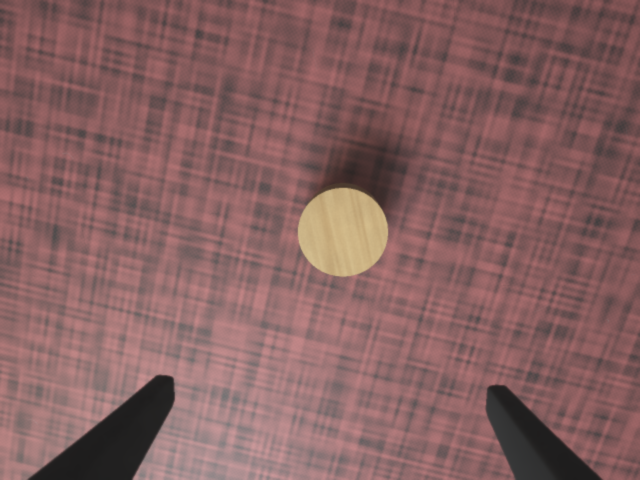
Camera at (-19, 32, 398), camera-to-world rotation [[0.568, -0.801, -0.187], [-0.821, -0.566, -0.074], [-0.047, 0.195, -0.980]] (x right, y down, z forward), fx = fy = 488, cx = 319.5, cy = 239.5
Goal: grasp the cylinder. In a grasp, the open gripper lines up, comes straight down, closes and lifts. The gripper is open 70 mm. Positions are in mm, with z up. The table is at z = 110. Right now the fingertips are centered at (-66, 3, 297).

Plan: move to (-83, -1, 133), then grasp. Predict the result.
A finger catches its edge, and pushes it aside.

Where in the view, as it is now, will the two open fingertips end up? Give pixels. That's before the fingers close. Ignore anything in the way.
(262, 271) and (387, 273)

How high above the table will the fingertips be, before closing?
23 mm
